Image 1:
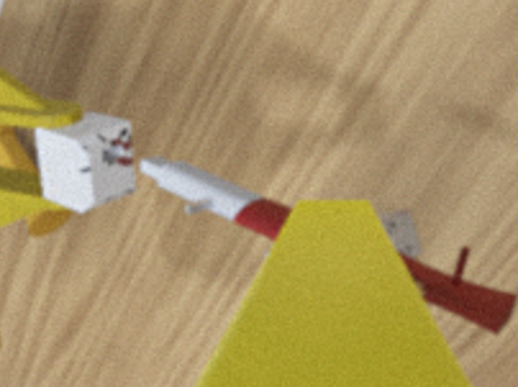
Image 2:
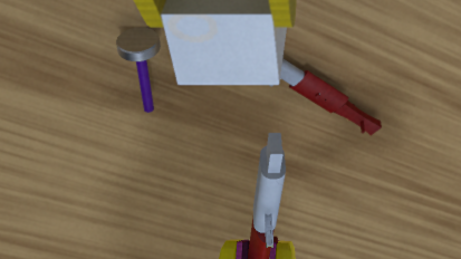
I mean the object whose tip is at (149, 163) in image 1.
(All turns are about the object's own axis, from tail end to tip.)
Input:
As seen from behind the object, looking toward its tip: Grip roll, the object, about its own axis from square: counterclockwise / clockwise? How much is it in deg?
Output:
9.5 deg clockwise
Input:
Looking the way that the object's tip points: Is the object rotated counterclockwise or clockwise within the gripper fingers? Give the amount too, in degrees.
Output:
9.5 deg clockwise
